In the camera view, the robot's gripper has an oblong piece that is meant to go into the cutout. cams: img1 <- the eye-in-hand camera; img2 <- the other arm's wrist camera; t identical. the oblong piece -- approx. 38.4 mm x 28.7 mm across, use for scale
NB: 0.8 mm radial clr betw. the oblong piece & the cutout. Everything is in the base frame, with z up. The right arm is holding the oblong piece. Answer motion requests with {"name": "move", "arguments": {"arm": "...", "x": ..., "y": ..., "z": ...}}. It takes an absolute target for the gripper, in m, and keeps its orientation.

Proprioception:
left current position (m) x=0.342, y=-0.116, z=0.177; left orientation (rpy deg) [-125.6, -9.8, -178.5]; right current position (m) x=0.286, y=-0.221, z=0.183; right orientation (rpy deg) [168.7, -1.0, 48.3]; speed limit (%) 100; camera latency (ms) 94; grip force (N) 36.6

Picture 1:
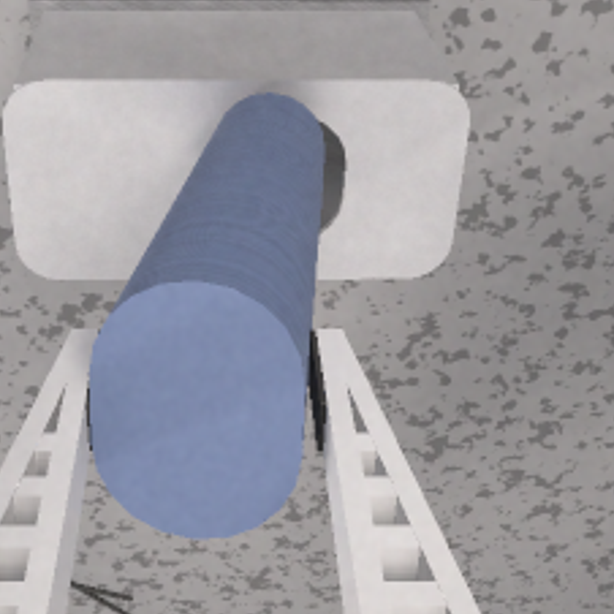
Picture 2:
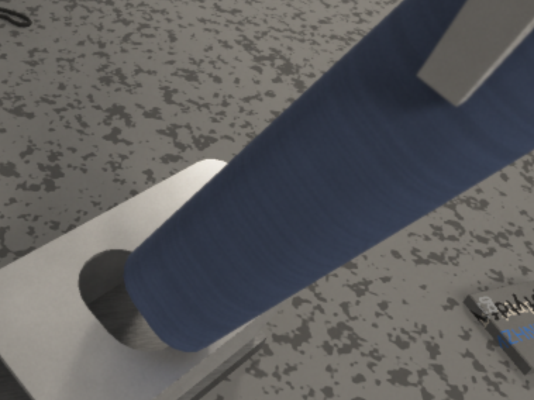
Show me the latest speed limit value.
100%

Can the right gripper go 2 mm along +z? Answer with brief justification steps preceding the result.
Now at x=0.286, y=-0.221, z=0.183
Move by x=0.000, y=0.000, z=0.002
x: 0.286 + 0.000 = 0.286
y: -0.221 + 0.000 = -0.221
z: 0.183 + 0.002 = 0.185
Final answer: {"name": "move", "arguments": {"arm": "right", "x": 0.286, "y": -0.221, "z": 0.185}}
